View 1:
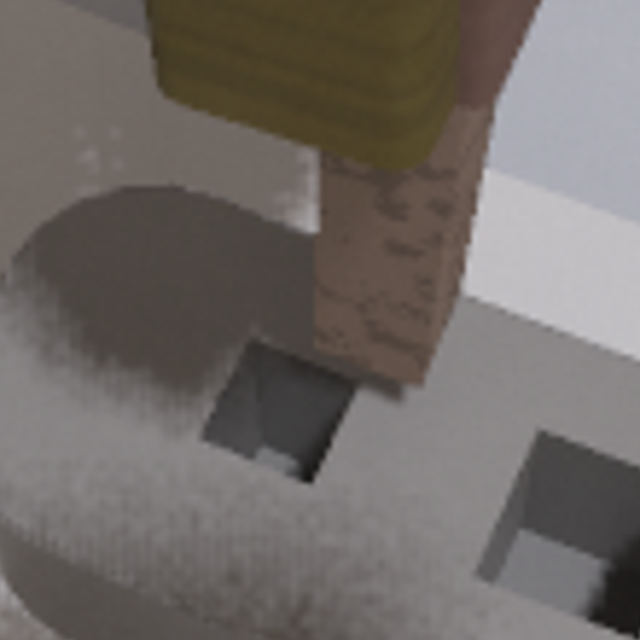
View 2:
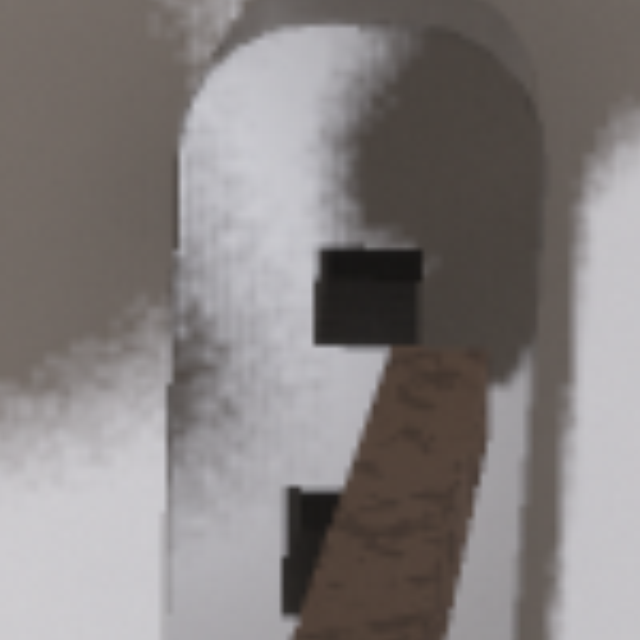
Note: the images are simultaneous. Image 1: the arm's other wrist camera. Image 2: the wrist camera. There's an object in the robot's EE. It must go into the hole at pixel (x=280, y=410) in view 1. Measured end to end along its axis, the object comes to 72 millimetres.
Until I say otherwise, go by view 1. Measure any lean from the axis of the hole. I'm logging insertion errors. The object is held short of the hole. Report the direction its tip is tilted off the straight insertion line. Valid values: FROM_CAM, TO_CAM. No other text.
FROM_CAM
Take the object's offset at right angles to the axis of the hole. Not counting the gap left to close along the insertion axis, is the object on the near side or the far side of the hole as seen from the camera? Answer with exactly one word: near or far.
far
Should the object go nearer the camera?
Yes
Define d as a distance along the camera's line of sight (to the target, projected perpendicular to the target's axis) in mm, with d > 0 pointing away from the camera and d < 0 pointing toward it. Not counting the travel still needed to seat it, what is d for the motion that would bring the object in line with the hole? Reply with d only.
-4
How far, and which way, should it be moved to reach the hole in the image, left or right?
8 mm left
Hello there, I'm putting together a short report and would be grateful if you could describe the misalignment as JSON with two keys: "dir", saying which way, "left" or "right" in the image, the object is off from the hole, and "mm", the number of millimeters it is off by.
{"dir": "right", "mm": 8}
